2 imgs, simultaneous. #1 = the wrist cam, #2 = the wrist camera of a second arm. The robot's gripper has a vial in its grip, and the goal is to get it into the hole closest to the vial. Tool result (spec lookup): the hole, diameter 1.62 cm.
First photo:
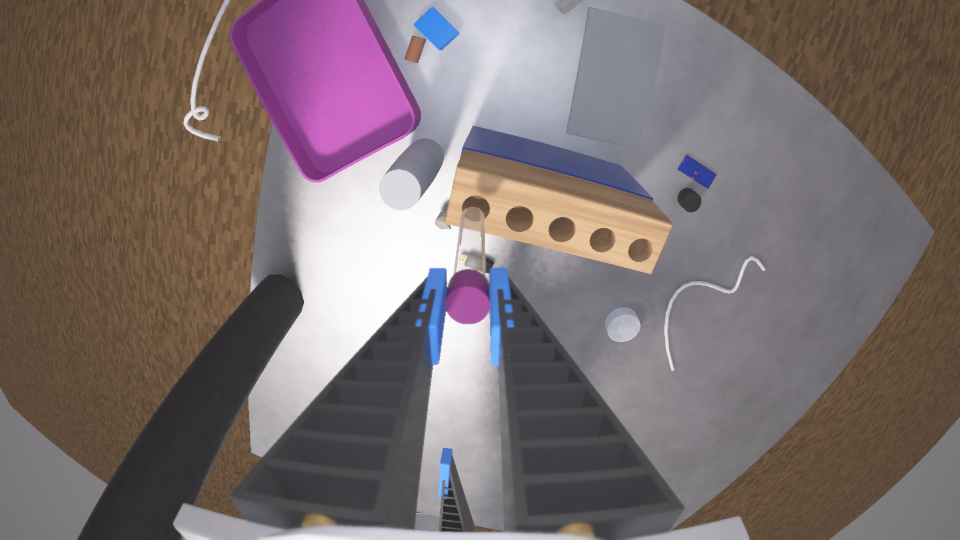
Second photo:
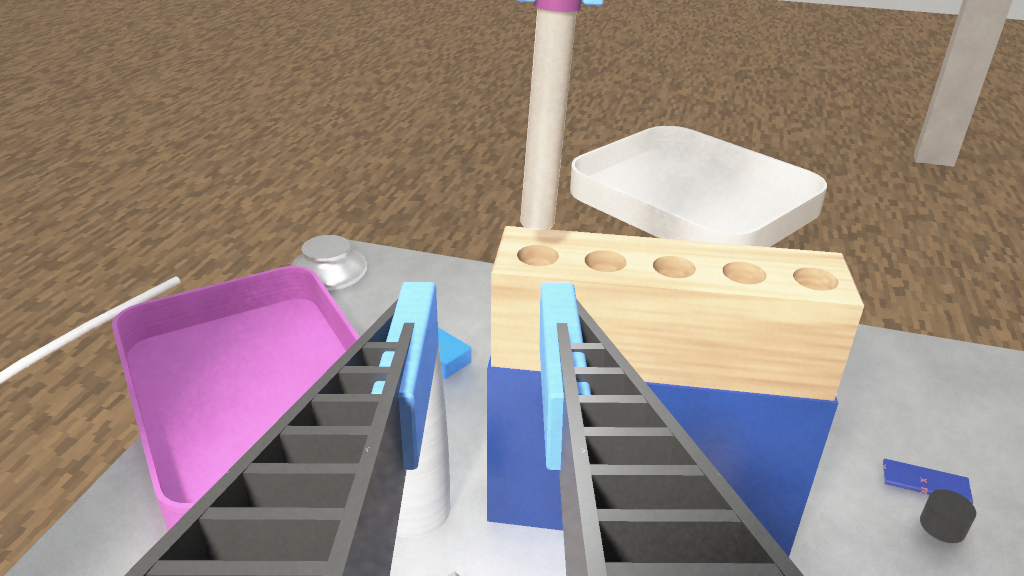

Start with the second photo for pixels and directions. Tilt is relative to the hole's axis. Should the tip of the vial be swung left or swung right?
It should be swung right.
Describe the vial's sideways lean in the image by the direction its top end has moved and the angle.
Right, 2.7°
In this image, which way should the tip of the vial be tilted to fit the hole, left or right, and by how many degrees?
Right, 2.7 degrees
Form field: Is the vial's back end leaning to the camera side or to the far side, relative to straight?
The back end leans 2.6° to the far side.
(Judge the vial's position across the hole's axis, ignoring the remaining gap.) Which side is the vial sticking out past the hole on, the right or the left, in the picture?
left
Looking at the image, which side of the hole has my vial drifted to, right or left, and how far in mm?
Left, 1 mm
